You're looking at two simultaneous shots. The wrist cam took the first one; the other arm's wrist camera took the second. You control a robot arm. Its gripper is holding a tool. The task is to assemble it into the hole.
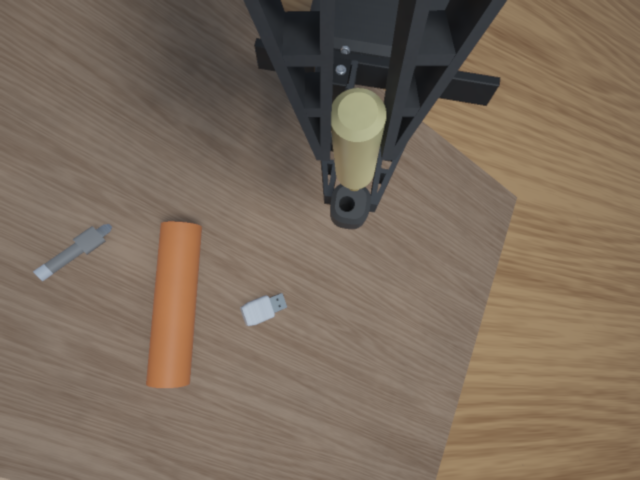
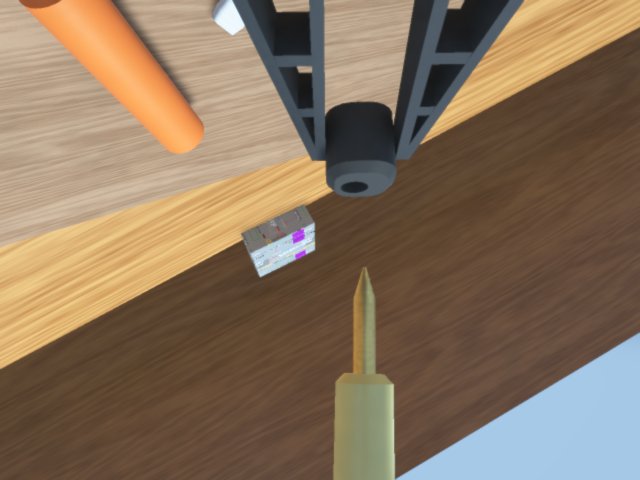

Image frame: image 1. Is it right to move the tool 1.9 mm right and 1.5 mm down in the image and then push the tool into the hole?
No. That move goes the wrong way. Tilt the tool's tail end 3° right, pivoting on its tip. Move the tool 1.9 mm left and 1.5 mm down in the image. Then slide it straight in.
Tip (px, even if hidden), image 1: [353, 189]
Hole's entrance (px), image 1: [346, 204]
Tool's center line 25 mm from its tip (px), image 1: [354, 172]
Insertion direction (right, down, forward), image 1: [0.02, 0.12, 0.99]
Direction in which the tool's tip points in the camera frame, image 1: [0.07, 0.12, 0.99]
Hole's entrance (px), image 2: [354, 187]
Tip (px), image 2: [364, 267]
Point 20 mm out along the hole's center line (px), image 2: [357, 260]
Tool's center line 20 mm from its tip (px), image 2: [364, 350]
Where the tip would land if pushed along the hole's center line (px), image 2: [360, 184]
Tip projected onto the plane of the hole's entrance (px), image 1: [351, 200]
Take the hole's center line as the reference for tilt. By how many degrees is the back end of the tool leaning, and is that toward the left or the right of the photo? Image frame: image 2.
3°, toward the left.
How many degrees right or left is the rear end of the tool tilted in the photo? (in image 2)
3° left.
